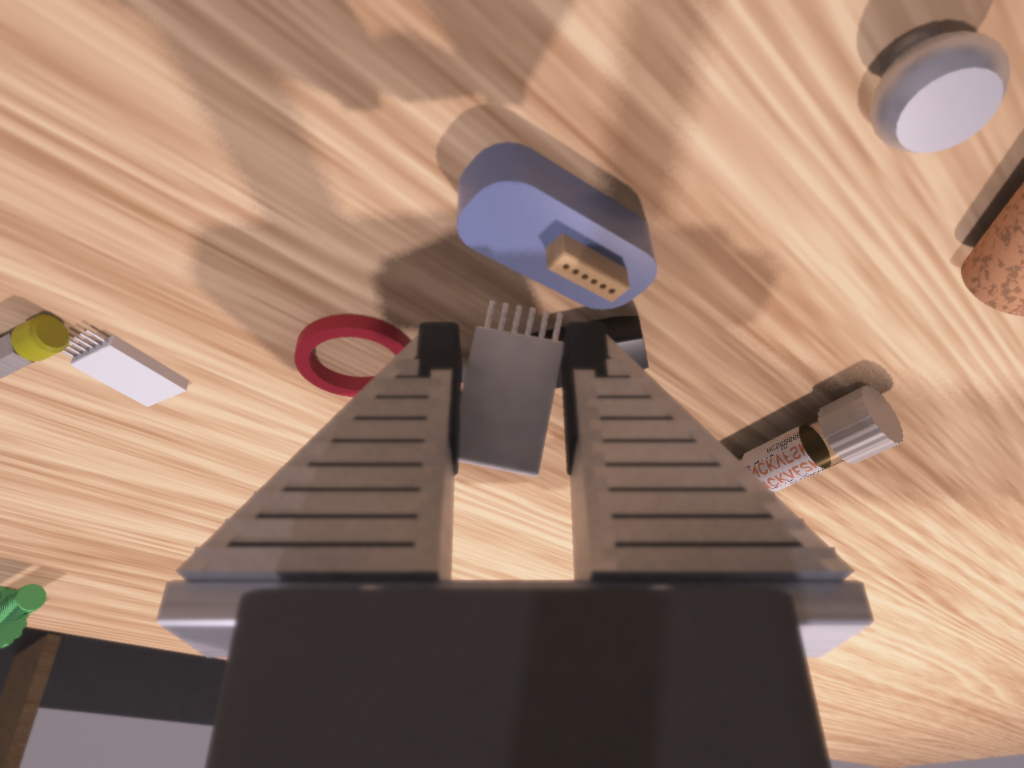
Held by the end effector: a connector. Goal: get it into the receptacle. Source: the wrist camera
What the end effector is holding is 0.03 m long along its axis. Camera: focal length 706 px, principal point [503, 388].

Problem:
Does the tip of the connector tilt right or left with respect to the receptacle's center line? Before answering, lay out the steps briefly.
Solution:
Tip at [526, 307]
30 mm back along its center line: [493, 466]
If it were straight, that would be at [534, 448]
The difference has a component of 47.9 px left
At about 5.9 px/mm, that's 47.9 / 5.9 = 8.1 mm
Its tail end leans asin(8.1 / 30) = 16° that way, so its tip points right
Answer: Right
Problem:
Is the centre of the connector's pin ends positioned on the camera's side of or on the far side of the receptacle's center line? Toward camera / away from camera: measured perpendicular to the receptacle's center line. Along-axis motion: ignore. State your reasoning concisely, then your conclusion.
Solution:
Tip at [526, 307], receptacle at [589, 279]
Gap along the axis ≈ 14.6 mm
Pushed straight in, it lands at [523, 251]
Its miss has a component of 35.3 px towards the camera
Scale that way ≈ 3.49 px/mm
Offset = 35.3 / 3.49 = 10.1 mm
Answer: Camera's side
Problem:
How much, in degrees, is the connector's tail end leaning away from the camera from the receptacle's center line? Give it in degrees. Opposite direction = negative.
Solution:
+21
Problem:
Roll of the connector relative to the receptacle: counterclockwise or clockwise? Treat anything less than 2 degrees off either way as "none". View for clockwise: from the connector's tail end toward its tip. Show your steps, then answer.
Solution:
Across its tip, its midline runs from [490, 301] to [561, 313]
Matched to the receptacle, that would run from [496, 294] to [554, 319]
So it's rolled about 37° counterclockwise
Answer: Counterclockwise
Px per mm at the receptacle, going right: 4.9
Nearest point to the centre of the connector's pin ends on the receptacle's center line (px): [596, 334]
